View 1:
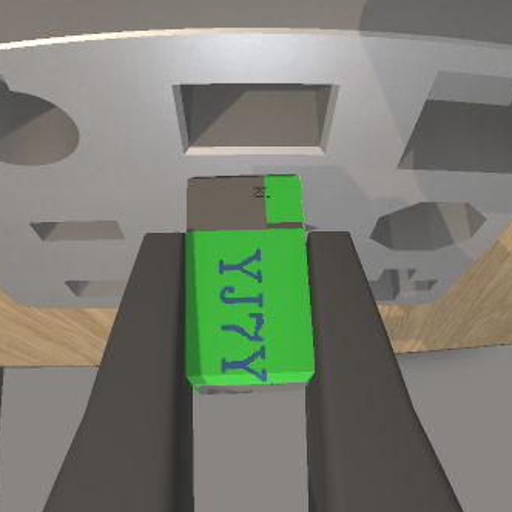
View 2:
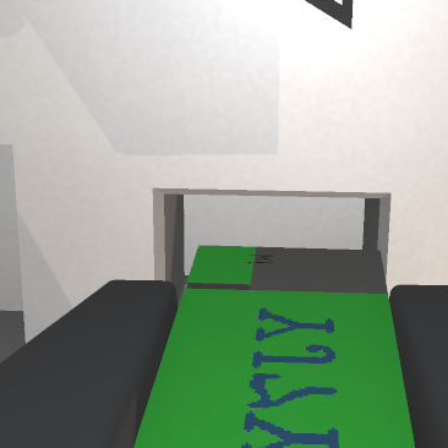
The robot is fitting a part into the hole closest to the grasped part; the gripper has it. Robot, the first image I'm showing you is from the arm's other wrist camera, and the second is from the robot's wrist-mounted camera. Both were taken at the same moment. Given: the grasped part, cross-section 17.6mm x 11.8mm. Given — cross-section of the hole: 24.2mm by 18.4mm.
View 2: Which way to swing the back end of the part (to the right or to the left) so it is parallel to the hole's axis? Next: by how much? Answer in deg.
1.4° right

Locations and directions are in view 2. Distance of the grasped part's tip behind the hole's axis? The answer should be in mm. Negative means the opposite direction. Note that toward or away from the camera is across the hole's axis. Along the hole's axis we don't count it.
-3

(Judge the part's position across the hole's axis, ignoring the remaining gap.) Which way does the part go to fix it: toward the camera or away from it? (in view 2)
Away from the camera, 3 mm.
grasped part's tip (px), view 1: (243, 190)
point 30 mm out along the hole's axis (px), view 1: (257, 288)
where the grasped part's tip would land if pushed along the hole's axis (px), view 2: (289, 249)
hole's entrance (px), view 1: (255, 121)

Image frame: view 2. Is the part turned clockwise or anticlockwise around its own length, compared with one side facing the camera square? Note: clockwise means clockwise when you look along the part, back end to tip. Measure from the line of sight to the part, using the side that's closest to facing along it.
anticlockwise
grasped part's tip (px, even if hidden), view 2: (288, 298)
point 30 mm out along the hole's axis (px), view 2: (261, 442)
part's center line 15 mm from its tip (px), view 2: (282, 383)
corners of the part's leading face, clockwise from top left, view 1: (193, 176), (293, 174), (289, 203), (198, 206)
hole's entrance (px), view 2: (270, 275)
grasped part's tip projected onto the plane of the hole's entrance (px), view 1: (243, 132)
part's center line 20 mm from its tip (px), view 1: (247, 306)
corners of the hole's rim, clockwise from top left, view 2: (162, 197), (381, 201), (372, 349), (165, 346)

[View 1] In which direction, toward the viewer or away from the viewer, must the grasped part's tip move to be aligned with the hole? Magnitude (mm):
3 mm toward

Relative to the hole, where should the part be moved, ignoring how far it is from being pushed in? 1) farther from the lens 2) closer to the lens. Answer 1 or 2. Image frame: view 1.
2
